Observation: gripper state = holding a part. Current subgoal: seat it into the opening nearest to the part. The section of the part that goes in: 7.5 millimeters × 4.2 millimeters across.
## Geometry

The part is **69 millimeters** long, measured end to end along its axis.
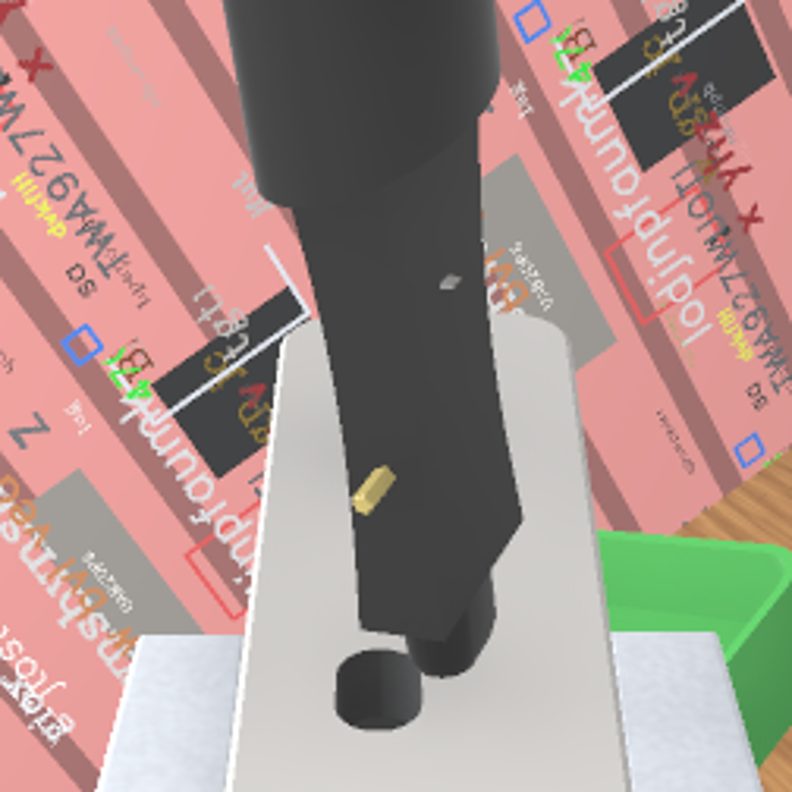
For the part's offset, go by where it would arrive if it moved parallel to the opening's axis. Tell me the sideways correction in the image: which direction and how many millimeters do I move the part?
Left, 5 mm
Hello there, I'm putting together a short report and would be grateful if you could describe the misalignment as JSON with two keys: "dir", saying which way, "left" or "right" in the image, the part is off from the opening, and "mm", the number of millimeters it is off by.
{"dir": "right", "mm": 5}
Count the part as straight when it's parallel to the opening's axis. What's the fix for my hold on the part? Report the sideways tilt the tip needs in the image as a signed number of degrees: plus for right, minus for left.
-6.5°
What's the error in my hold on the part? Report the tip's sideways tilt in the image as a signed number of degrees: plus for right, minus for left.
6.5°
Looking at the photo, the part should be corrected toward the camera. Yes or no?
Yes
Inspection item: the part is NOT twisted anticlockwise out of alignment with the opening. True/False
True
